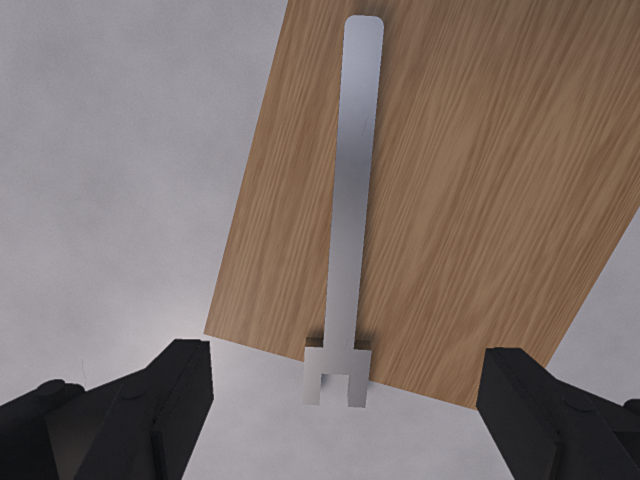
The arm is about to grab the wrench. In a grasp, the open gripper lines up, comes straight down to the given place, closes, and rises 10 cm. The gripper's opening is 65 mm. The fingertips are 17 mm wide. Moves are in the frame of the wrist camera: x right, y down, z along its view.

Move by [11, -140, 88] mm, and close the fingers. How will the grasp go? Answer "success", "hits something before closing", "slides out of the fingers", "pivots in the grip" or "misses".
pivots in the grip
